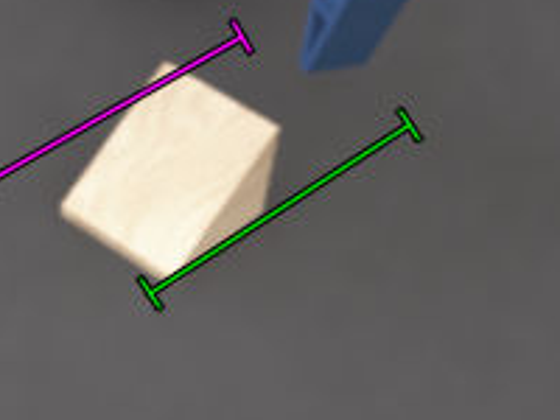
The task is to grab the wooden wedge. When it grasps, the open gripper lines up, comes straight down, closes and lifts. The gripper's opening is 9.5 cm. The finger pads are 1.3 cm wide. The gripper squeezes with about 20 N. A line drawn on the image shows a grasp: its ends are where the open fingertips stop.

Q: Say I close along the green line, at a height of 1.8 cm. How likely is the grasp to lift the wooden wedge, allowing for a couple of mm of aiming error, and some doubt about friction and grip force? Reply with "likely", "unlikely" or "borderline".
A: unlikely
